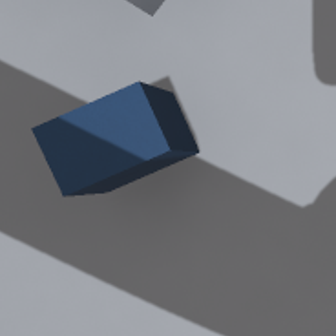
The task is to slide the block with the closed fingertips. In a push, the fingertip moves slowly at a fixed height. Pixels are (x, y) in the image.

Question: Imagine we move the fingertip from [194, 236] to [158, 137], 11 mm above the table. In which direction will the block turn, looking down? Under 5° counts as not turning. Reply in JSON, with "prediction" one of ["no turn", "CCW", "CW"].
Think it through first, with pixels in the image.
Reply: In the image, it goes mostly up.
The center of mass is at [121, 141]. Projected to the push's height, it's at [128, 141].
The push's line passes right of the center of mass.
Pushing up, right of the center of mass, turns it counterclockwise.
Answer: {"prediction": "CCW"}
